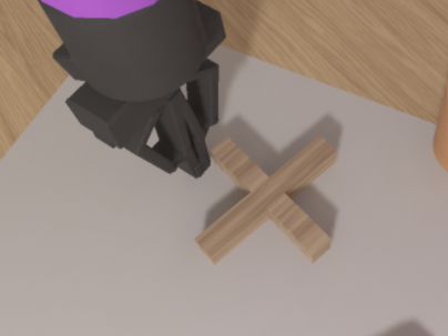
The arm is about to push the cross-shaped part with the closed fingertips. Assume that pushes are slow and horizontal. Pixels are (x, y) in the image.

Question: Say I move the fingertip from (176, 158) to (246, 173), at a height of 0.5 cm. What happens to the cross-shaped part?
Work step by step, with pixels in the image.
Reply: In the image, it goes mostly right.
The center of mass is at (269, 198).
The push's line passes above the center of mass.
Pushing right, above the center of mass, turns it clockwise.
Answer: It slides, and turns clockwise by about 20° (seen from above).
